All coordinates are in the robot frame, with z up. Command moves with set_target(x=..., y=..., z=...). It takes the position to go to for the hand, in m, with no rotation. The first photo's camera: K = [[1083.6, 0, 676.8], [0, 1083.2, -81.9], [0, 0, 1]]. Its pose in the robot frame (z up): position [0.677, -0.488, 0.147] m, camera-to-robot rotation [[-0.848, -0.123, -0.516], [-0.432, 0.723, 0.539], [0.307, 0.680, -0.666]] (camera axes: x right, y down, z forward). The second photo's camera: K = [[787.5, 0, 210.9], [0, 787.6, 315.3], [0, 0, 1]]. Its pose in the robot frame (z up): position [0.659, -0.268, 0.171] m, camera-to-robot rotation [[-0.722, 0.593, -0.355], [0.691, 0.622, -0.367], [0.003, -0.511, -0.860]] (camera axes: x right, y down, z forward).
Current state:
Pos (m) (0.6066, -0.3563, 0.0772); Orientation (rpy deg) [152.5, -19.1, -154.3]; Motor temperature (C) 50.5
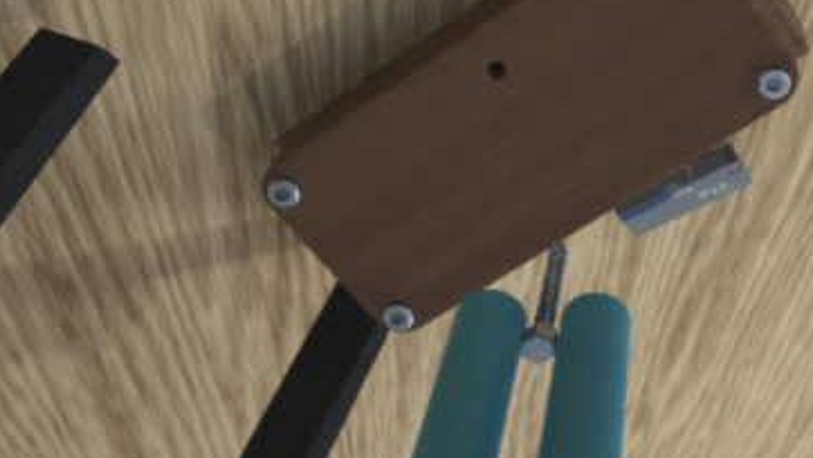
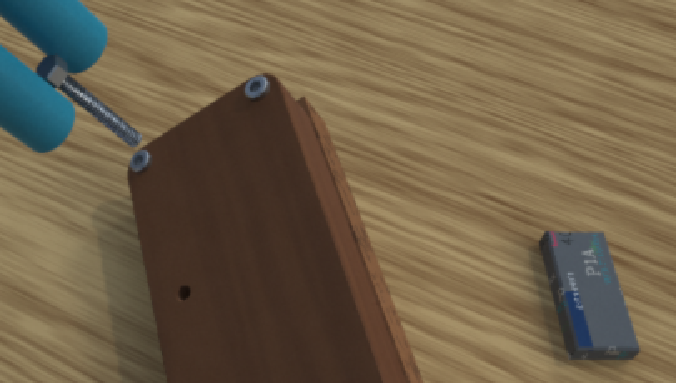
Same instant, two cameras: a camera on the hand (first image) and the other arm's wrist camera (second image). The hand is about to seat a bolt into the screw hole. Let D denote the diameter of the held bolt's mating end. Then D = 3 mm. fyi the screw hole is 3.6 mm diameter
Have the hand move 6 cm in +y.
set_target(x=0.6066, y=-0.2963, z=0.0772)
